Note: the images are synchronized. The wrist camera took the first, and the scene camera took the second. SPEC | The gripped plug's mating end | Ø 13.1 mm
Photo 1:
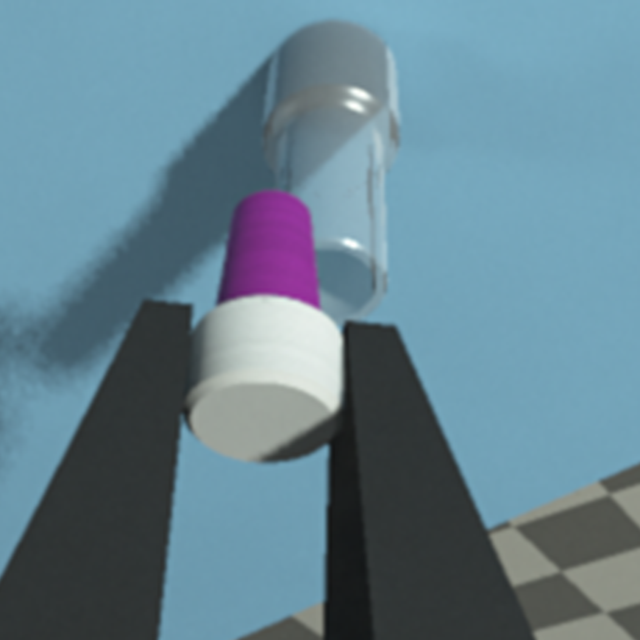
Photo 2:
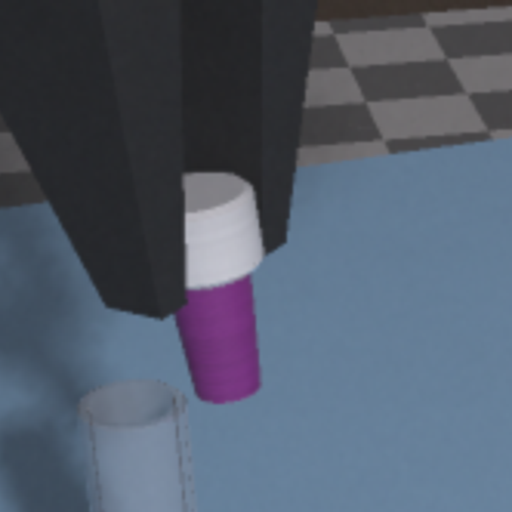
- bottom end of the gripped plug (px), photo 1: [271, 220]
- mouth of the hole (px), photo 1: [326, 285]
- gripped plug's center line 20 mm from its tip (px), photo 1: [266, 336]
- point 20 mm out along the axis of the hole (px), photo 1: [323, 389]
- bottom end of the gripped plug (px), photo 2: [228, 387]
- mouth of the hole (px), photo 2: [131, 403]
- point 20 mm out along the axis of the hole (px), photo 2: [119, 287]
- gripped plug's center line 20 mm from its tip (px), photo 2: [207, 271]
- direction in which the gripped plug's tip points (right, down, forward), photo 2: [0.10, 0.81, 0.57]
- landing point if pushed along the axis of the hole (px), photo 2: [229, 399]
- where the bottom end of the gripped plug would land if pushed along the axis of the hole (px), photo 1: [272, 210]
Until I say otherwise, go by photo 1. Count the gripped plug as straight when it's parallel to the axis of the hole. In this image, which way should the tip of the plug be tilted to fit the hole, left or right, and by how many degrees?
Right, 2 degrees
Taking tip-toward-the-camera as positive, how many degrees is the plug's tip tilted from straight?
5 degrees
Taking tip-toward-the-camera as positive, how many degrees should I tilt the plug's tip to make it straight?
-5 degrees
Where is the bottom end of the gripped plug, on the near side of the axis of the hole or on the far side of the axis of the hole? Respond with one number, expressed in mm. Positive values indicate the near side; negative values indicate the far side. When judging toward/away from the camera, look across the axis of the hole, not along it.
13
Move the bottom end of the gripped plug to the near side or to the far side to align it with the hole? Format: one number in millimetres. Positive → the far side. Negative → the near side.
13
